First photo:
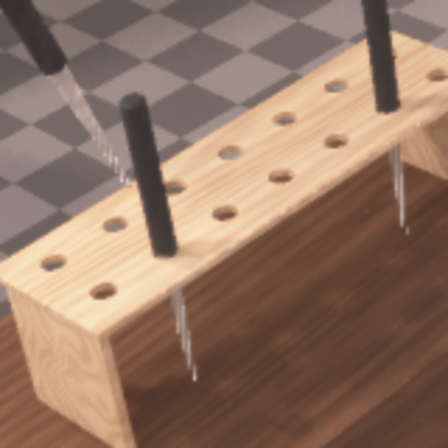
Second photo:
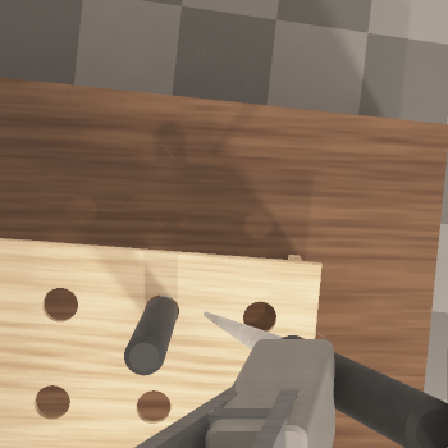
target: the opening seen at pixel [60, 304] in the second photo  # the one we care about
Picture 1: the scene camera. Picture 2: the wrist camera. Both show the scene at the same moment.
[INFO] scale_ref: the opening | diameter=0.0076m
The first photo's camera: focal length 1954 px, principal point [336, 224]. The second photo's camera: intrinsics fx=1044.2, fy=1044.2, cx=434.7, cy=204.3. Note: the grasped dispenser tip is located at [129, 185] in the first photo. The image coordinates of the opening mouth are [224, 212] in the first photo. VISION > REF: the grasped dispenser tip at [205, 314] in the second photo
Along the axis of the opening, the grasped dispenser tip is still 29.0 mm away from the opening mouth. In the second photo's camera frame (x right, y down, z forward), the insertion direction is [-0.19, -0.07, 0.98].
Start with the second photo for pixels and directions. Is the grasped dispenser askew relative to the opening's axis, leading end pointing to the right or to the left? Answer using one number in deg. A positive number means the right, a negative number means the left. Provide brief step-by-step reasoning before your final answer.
Leading end at [205, 314]
50 mm back along its center line: [298, 361]
If it were straight, that would be at [197, 369]
The difference has a component of 101.2 px to the right
At about 6.54 px/mm, that's 101.2 / 6.54 = 15.5 mm
Its rear end leans asin(15.5 / 50) = 18° that way, so its leading end points to the left
Answer: -18
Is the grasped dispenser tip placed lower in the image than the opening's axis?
No
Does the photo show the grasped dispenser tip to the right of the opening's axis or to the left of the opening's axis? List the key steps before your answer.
Leading end at [205, 314], opening at [60, 304]
Gap along the axis ≈ 29.0 mm
Pushed straight in, it lands at [208, 292]
Its miss has a component of 149.0 px to the right
Scale that way ≈ 4.63 px/mm
Offset = 149.0 / 4.63 = 32.2 mm
Answer: Right
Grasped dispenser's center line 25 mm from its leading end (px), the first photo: [89, 122]
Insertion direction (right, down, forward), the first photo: [0.13, 0.81, 0.57]
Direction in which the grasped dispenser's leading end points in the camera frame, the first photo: [0.32, 0.62, 0.72]
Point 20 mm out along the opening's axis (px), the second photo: [44, 320]
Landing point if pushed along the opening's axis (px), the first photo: [149, 275]
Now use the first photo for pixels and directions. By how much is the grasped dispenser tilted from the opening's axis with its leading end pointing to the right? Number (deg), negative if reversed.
14
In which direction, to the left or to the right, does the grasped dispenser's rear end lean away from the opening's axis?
Left
